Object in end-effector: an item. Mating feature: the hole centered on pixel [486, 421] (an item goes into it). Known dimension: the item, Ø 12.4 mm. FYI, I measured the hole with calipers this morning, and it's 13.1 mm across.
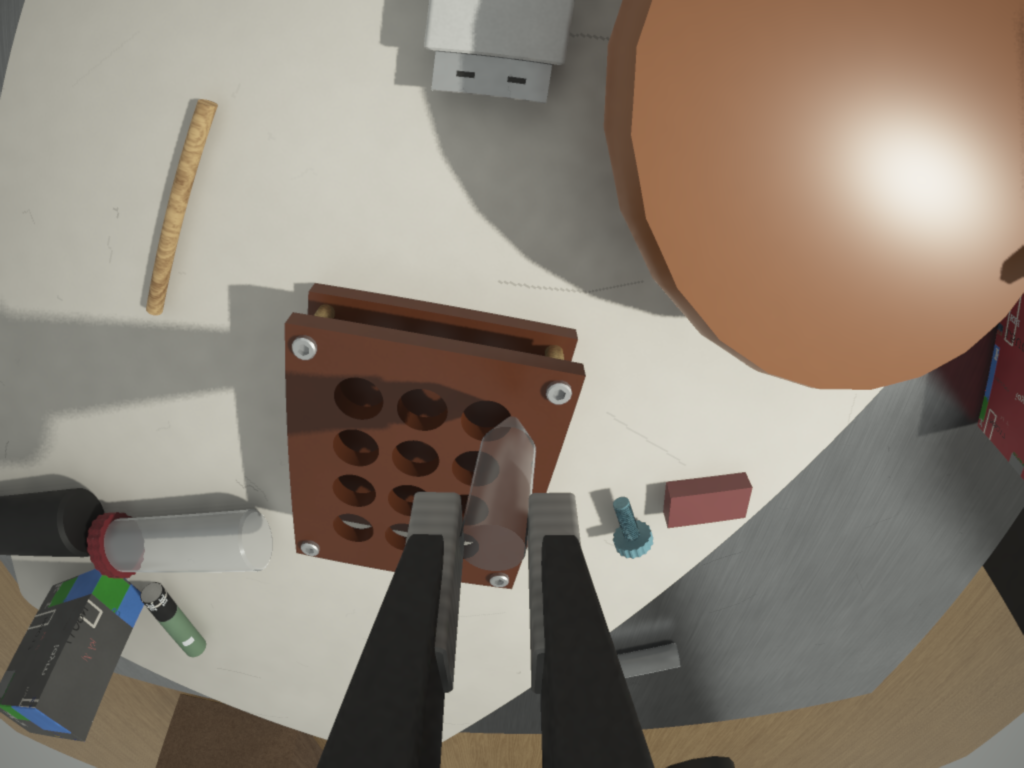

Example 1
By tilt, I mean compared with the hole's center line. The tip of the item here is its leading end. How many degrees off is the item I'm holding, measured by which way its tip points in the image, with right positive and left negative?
5°
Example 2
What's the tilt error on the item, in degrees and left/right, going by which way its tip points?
5° right
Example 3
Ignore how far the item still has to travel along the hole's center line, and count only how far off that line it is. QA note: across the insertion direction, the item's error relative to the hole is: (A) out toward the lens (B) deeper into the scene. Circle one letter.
A
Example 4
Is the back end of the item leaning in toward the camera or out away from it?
toward
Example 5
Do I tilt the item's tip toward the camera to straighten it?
Yes.
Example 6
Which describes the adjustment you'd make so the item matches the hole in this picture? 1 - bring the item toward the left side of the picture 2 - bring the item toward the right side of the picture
1
